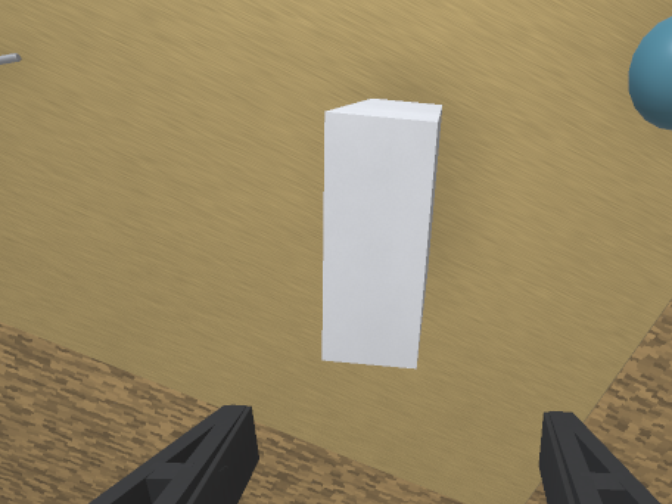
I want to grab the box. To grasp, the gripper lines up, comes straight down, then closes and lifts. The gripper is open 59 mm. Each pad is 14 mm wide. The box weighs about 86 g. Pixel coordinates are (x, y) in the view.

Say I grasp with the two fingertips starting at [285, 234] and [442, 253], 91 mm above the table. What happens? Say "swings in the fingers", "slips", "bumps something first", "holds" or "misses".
holds
